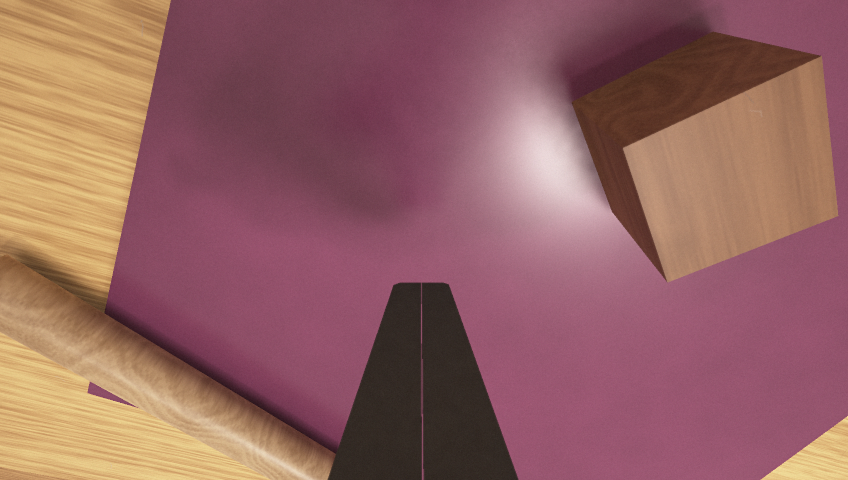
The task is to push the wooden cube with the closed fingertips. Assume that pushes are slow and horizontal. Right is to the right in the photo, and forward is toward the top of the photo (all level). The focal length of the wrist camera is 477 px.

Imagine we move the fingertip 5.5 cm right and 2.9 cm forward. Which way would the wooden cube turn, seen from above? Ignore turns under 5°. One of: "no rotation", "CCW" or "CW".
no rotation

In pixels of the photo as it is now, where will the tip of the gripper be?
[656, 184]

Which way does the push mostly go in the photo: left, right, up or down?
right
